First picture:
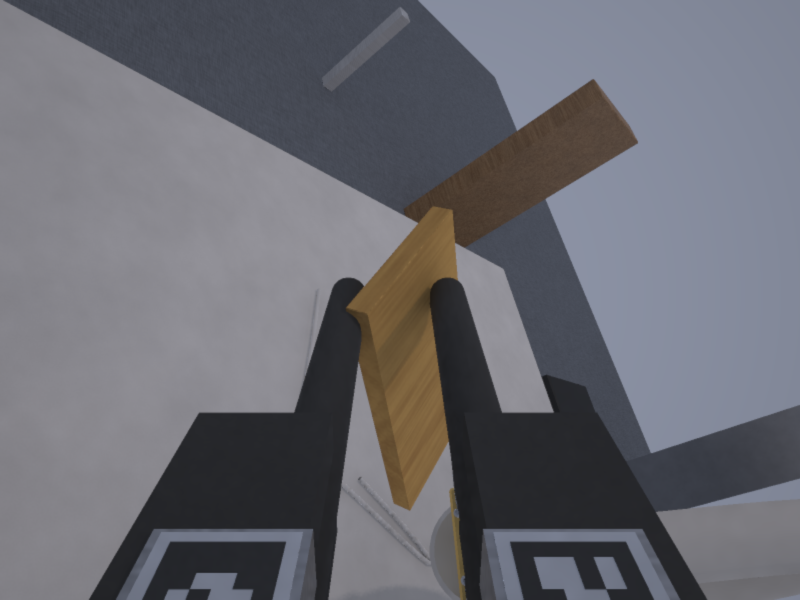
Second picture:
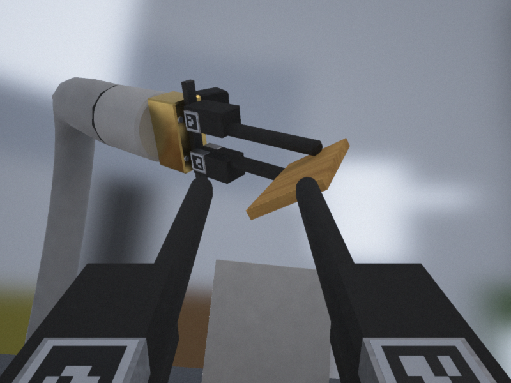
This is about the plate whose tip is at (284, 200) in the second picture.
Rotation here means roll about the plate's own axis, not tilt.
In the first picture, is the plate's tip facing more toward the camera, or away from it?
Away

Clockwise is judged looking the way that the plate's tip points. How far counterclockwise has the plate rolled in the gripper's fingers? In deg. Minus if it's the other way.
-29

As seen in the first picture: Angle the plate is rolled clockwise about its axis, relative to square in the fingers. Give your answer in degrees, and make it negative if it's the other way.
29
